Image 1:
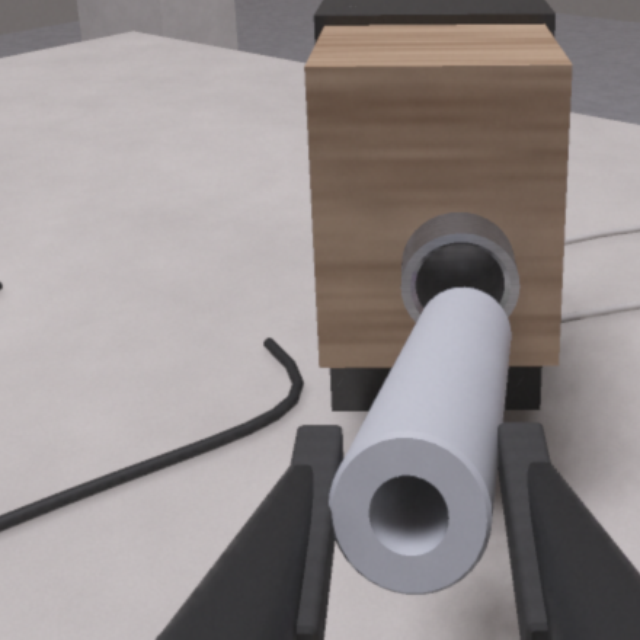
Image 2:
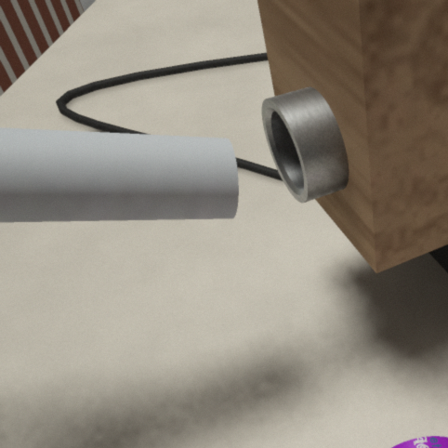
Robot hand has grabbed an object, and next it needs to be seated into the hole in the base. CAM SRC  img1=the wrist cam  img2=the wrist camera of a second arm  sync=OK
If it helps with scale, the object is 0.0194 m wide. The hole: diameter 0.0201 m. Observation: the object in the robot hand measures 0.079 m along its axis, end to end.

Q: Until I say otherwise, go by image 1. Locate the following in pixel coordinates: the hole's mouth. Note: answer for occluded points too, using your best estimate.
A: (460, 287)
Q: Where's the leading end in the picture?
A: (464, 334)
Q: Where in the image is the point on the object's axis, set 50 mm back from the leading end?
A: (436, 423)
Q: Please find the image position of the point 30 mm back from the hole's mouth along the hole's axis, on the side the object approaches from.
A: (467, 364)
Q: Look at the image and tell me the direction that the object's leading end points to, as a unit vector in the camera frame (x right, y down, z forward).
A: [0.13, -0.02, 0.99]
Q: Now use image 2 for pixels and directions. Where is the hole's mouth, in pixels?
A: (284, 152)
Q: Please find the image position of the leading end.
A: (228, 179)
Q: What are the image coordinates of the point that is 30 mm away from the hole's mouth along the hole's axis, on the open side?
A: (166, 189)
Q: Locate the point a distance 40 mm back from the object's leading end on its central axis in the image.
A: (38, 176)
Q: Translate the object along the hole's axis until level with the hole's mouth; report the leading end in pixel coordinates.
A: (285, 161)
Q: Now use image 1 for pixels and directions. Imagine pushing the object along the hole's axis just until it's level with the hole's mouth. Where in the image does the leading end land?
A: (460, 297)
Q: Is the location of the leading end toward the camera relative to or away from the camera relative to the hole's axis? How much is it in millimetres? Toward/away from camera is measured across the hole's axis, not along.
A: Away, 2 mm
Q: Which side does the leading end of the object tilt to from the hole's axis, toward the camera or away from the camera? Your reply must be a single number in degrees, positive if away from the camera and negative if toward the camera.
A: 17
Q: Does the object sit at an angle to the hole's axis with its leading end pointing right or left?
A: Right
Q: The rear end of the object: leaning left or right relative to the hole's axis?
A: Left
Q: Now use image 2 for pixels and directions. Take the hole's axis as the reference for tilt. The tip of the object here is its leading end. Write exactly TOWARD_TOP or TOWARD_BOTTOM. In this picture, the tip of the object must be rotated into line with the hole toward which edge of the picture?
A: TOWARD_TOP
